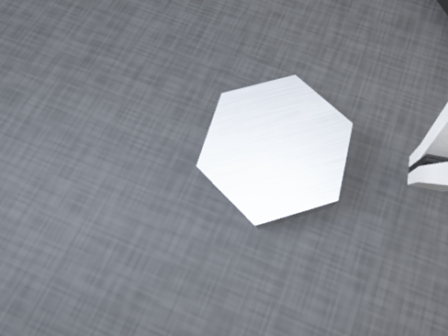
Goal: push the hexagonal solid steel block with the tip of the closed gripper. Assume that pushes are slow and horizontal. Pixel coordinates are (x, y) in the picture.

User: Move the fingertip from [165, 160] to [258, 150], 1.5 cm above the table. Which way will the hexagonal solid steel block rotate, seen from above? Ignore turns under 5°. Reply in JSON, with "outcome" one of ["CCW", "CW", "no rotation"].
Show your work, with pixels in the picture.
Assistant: In the picture, it goes mostly right.
The center of mass is at [277, 150].
The push's line passes through the center of mass.
Pushing right, through the center of mass, slides it with almost no turn.
Answer: {"outcome": "no rotation"}
